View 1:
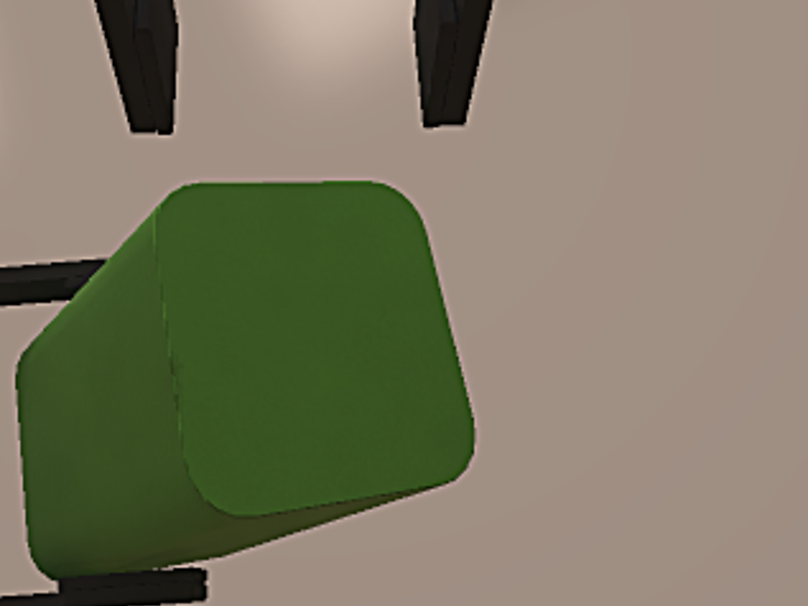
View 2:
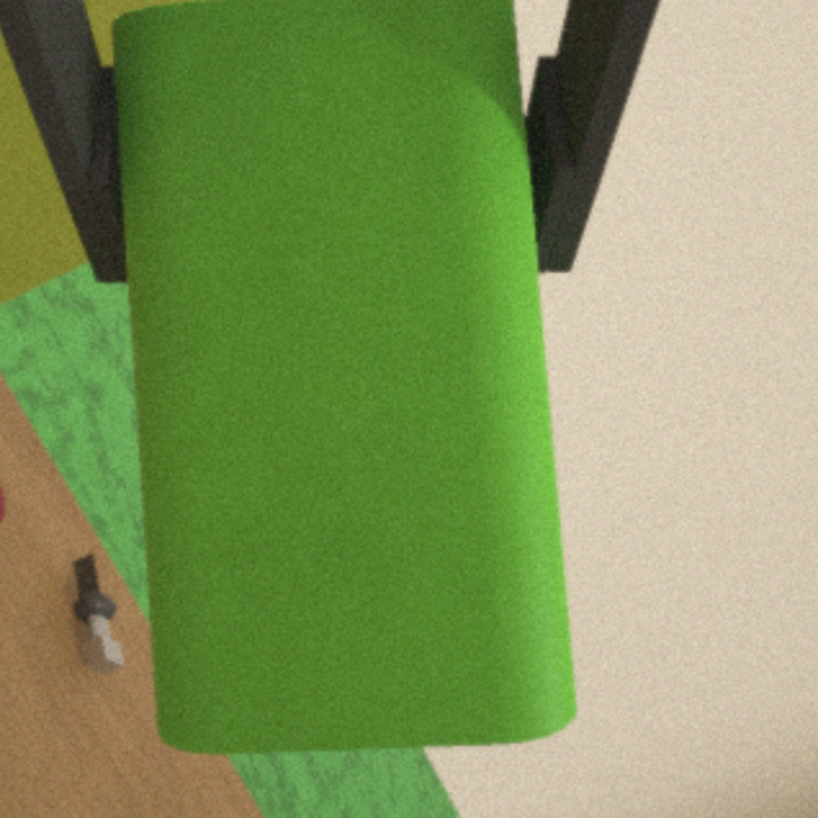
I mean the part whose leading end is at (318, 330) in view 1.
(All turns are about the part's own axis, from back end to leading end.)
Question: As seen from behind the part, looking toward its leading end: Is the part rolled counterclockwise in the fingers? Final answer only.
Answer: No

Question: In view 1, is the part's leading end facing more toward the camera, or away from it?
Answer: Toward

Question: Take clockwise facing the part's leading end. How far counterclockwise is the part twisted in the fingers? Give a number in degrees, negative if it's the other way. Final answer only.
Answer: 6
